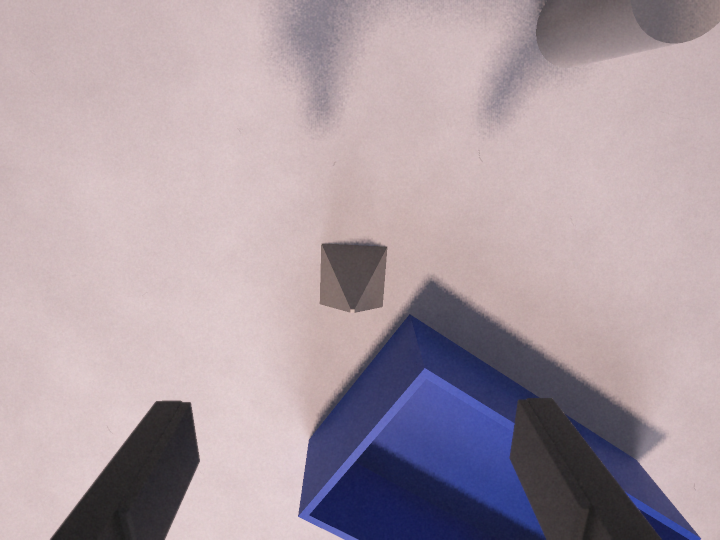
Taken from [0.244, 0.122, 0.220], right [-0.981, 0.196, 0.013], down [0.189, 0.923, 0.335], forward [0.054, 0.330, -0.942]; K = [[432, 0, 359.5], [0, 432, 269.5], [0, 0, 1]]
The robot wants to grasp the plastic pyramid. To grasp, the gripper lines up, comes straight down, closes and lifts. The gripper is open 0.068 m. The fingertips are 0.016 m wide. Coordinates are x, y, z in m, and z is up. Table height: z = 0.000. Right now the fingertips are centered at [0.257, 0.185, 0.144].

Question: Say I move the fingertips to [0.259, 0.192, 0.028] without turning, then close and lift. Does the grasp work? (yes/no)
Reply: yes

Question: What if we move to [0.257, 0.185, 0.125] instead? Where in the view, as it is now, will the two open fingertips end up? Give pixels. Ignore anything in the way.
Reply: [221, 381] and [487, 379]

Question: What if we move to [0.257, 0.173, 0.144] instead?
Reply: [179, 387] and [508, 385]
